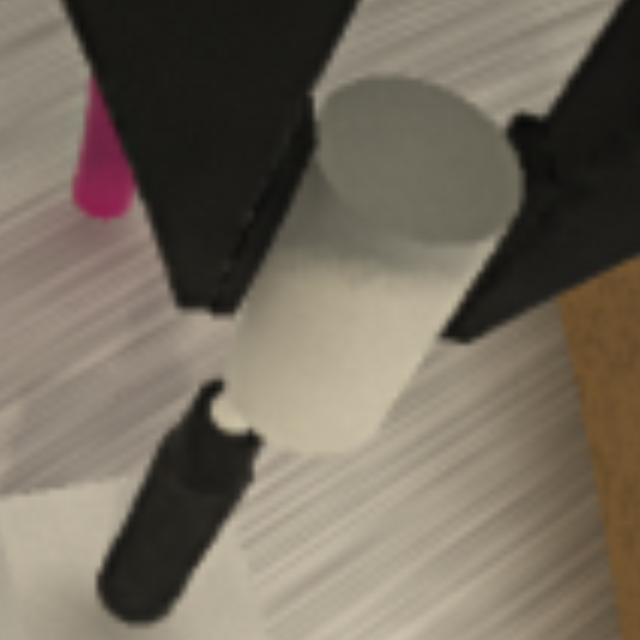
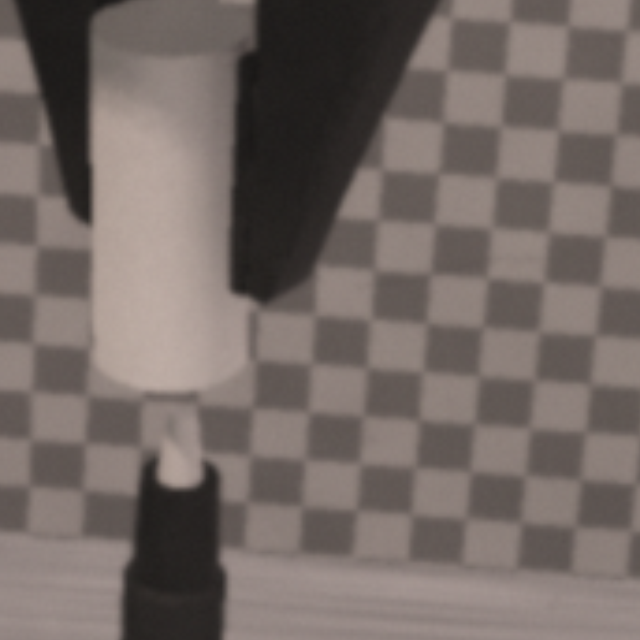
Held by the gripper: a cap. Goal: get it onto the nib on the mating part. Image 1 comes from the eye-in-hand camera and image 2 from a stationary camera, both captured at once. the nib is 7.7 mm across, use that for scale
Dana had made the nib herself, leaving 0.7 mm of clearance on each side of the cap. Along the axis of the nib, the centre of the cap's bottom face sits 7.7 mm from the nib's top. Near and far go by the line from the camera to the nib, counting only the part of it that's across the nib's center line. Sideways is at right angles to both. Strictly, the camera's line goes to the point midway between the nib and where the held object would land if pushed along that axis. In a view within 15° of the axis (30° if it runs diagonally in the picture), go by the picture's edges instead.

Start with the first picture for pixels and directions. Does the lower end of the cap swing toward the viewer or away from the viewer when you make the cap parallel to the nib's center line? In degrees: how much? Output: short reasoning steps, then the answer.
If it were straight, the cap would be seen about 33° from end-on
It's seen about 31° from end-on
Its rear end leans 33 - 31 = 2° toward the viewer, so its lower end points away from the viewer
=> 2° toward

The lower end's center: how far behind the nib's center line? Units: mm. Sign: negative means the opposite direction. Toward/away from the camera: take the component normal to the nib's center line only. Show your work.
The first picture: lower end at (305, 382), nib at (252, 379)
The second picture: lower end at (171, 357), nib at (183, 411)
Let g be the gap along the axis, d the offset away from the first picture's camera, and s the offset to the right in the first picture
s ≈ 3.6 mm
In the first picture it looks 1.7 mm out along the axis: 0.53 g + 0.85 d - 0.02 s = 1.7
In the second picture it looks 4.4 mm out along the axis: 0.86 g + 0.18 d - 0.48 s = 4.4
Solving: g = 7.7 mm, d = -2.7 mm
=> -2.7

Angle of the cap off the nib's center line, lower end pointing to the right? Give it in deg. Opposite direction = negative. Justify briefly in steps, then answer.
Lower end at (305, 382)
20 mm back along its center line: (376, 241)
If it were straight, that would be at (393, 243)
The difference has a component of 15.0 px to the left
At about 16.29 px/mm, that's 15.0 / 16.29 = 0.9 mm
Its rear end leans asin(0.9 / 20) = 3° that way, so its lower end points to the right
=> 3
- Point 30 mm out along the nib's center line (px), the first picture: (369, 167)
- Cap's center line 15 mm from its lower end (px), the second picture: (170, 191)
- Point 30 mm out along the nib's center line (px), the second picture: (199, 89)
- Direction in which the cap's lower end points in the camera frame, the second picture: [-0.01, 0.92, 0.39]
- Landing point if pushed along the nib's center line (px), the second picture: (167, 438)
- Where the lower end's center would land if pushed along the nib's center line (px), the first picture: (277, 426)

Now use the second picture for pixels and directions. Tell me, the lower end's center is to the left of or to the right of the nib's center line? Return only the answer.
Left

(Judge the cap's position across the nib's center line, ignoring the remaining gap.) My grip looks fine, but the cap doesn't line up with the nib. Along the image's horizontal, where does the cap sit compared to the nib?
To the left of it.
